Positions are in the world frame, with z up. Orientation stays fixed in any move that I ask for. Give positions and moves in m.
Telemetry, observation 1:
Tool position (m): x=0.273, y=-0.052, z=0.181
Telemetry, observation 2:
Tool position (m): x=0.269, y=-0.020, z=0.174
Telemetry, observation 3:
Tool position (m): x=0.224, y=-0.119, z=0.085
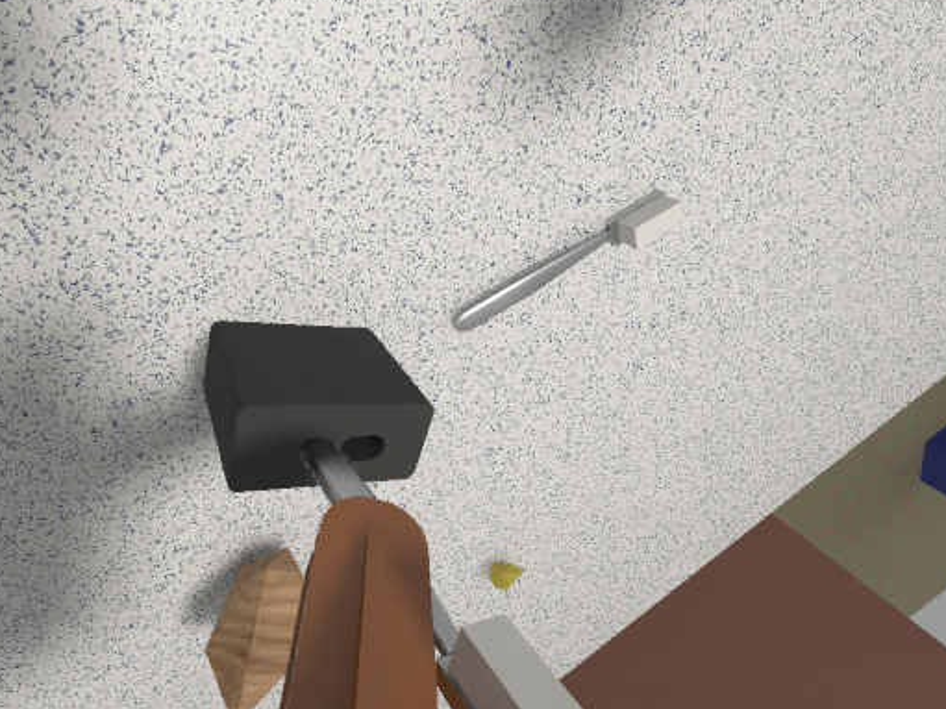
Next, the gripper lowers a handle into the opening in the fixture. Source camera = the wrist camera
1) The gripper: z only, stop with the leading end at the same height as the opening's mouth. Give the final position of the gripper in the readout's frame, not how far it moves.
x=0.224, y=-0.119, z=0.085
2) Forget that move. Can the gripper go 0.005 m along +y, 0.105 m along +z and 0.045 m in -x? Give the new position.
x=0.179, y=-0.114, z=0.190
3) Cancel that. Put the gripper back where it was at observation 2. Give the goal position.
x=0.269, y=-0.020, z=0.174
